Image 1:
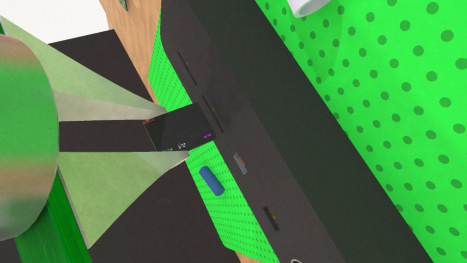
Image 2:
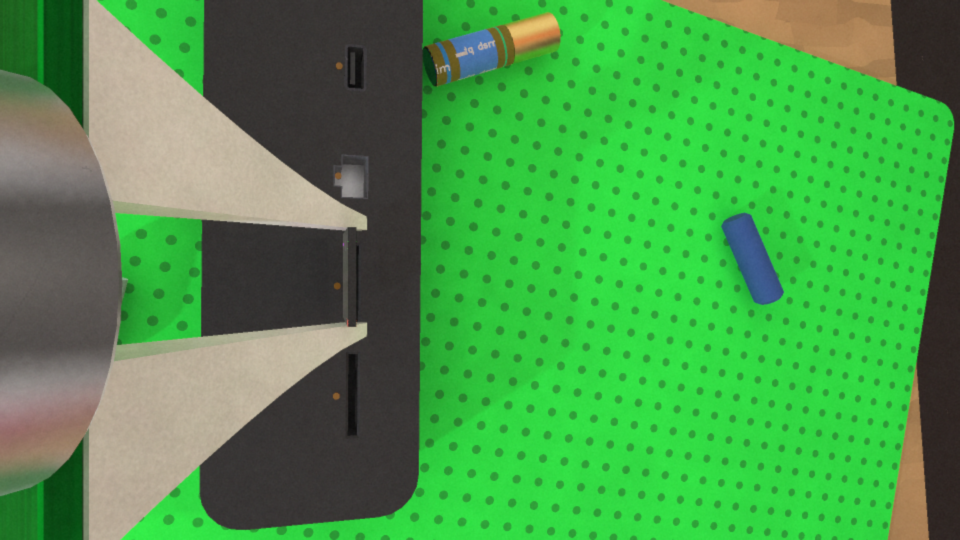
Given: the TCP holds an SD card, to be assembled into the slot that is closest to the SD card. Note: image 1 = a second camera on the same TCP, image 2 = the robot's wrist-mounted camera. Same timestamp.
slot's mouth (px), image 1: (212, 113)
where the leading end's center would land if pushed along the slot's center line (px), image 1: (215, 116)
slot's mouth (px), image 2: (353, 285)
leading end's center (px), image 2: (346, 275)
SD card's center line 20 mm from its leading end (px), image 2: (349, 276)
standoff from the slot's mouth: 6 mm
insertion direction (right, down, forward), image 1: [0.84, -0.37, 0.40]
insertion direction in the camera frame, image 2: [-0.26, 0.00, 0.97]
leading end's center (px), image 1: (206, 120)
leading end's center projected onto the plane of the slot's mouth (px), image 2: (345, 275)

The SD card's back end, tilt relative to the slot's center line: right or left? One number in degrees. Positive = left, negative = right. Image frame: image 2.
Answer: 0

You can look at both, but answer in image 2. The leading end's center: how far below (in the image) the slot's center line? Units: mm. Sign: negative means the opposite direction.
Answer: -3
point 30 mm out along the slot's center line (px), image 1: (163, 133)
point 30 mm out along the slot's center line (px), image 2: (360, 289)

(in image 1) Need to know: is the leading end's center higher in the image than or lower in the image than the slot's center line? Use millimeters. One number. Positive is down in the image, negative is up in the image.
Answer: 2

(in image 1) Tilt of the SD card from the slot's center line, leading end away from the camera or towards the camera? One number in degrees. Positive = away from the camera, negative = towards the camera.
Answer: 0

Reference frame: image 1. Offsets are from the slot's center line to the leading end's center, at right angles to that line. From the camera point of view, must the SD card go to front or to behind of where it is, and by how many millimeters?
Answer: To behind, 3 mm

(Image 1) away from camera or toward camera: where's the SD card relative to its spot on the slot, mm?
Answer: toward camera, 3 mm

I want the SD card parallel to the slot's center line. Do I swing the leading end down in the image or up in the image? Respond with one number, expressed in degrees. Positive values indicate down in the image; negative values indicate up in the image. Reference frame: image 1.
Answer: 0
